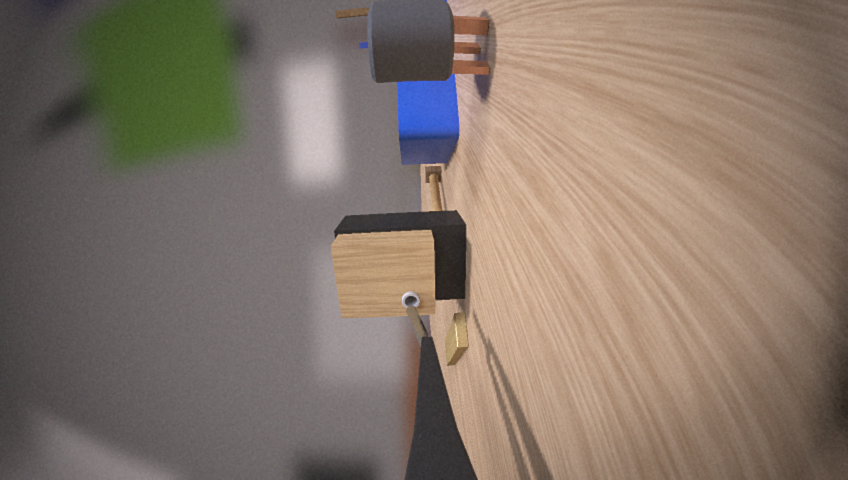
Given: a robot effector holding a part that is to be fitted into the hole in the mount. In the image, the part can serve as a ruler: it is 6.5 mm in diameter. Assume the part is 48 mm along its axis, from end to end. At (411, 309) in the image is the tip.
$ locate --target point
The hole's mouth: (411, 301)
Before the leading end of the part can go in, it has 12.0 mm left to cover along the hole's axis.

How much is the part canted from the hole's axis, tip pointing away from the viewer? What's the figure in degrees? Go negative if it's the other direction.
0
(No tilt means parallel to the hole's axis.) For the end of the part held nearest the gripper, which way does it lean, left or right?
right
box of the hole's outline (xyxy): [404, 295, 417, 306]
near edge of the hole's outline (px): (410, 295)
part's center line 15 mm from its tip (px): (416, 322)
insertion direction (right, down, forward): [-0.05, -0.33, 0.94]
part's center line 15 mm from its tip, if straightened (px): (411, 323)
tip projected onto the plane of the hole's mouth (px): (410, 300)
